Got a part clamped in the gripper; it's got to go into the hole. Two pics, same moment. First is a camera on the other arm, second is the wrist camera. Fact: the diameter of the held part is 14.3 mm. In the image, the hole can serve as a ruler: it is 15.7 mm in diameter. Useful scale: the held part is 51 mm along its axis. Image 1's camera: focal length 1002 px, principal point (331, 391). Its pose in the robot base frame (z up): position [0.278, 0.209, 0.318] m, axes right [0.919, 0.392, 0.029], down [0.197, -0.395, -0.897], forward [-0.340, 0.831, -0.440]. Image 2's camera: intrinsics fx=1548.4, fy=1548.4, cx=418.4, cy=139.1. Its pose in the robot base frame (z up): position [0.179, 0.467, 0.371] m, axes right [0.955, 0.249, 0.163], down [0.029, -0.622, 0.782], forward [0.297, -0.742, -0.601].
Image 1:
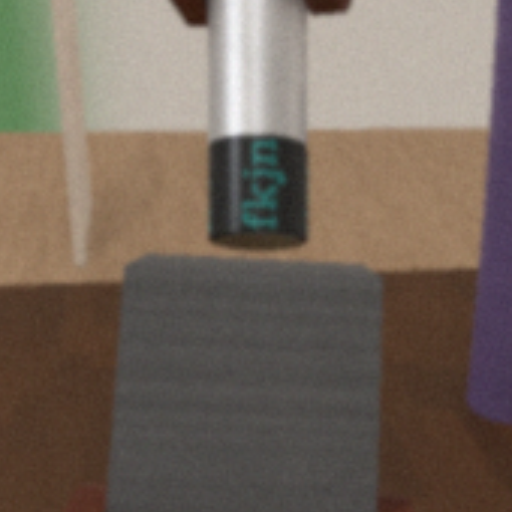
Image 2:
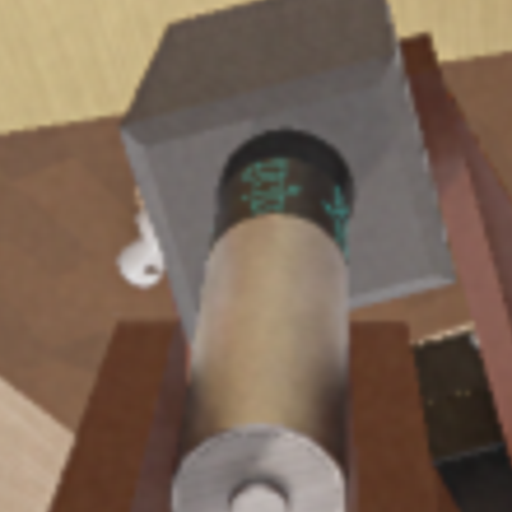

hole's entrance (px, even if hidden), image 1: (258, 288)
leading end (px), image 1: (258, 243)
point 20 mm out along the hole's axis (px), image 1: (265, 156)
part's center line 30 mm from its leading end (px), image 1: (258, 37)
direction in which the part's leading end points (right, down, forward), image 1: [0.00, 1.00, -0.04]
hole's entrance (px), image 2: (286, 195)
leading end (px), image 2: (281, 215)
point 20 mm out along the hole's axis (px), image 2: (281, 257)
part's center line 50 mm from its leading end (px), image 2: (259, 501)
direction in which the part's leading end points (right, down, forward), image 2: [-0.04, -0.41, 0.91]
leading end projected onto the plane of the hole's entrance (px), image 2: (283, 195)
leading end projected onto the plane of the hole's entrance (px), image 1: (256, 288)
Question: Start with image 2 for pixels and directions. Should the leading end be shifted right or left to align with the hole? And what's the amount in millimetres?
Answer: right, 0.3 mm
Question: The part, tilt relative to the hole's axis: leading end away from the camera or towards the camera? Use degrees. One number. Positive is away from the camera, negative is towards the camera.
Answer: -8
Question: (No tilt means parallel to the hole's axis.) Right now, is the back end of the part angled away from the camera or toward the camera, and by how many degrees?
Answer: Away from the camera, 8 degrees
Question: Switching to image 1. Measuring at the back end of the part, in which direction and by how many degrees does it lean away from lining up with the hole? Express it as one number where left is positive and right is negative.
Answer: +3°
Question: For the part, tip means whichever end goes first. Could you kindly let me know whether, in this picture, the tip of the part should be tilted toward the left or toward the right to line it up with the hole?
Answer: The tip should be tilted toward the left.
